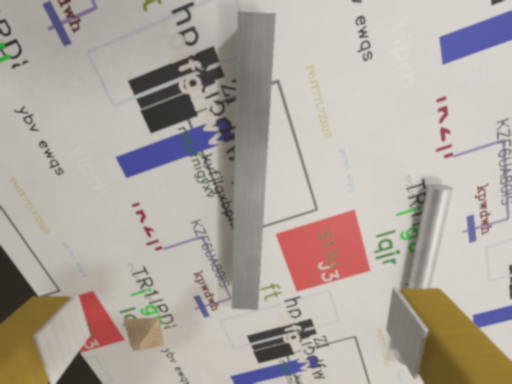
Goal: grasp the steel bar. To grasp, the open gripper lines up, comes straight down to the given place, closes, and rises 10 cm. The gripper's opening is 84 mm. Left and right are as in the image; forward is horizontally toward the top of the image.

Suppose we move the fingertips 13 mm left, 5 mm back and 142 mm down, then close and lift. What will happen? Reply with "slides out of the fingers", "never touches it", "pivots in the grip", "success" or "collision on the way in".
success
